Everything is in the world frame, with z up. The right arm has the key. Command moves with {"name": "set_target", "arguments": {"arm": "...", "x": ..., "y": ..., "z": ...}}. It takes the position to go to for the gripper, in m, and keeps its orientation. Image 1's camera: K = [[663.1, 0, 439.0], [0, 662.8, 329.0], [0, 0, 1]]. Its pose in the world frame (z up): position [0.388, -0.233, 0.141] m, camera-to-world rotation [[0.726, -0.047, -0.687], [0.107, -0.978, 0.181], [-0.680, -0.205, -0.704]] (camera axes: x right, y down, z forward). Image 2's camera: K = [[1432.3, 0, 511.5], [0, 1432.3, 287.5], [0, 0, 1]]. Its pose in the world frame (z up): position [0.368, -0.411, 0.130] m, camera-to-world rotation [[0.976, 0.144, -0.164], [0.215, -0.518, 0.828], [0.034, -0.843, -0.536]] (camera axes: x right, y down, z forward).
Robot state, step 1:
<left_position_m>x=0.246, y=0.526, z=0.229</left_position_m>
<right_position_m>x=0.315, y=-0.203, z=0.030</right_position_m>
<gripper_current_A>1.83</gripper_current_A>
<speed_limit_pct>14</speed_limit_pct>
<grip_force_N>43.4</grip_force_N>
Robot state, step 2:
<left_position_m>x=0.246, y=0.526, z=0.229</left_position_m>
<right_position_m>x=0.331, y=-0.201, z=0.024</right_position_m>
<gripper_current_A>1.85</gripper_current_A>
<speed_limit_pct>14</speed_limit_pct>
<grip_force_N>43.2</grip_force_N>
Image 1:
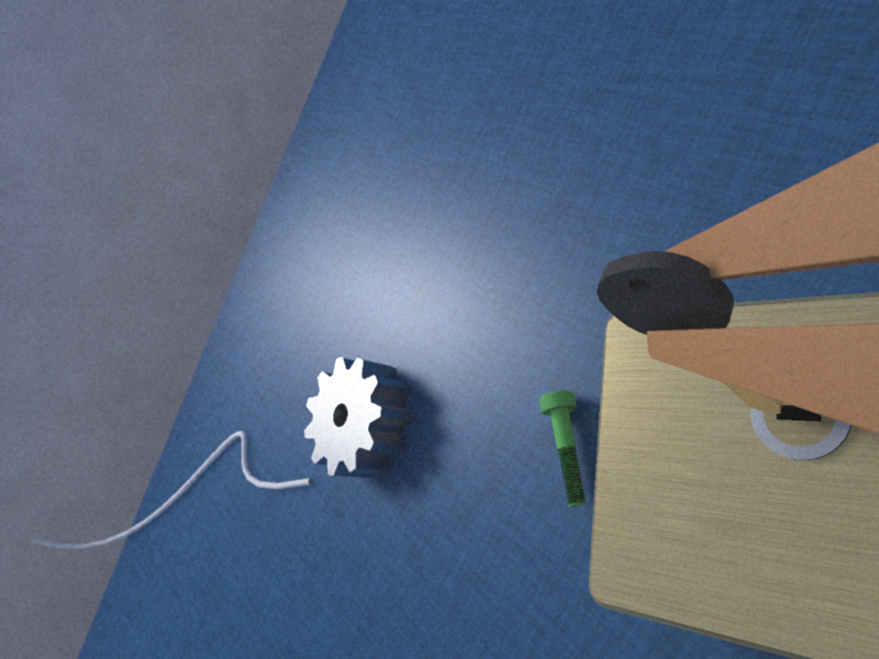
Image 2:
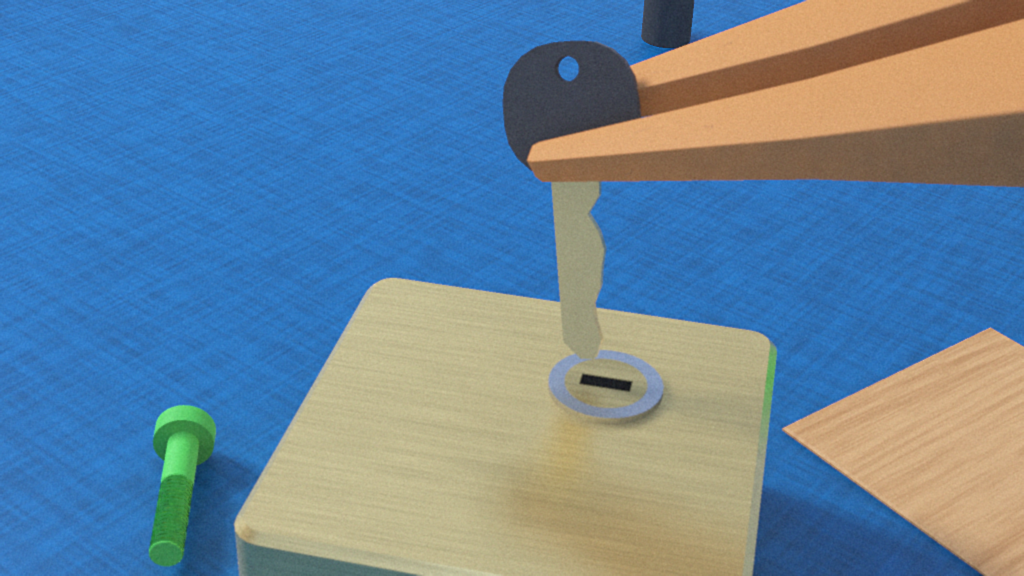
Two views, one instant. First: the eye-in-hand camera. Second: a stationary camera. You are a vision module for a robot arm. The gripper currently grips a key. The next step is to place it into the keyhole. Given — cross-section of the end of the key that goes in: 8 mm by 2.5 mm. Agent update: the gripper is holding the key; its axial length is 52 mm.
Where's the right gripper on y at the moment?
-0.201
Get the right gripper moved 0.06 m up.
{"name": "set_target", "arguments": {"arm": "right", "x": 0.331, "y": -0.201, "z": 0.084}}
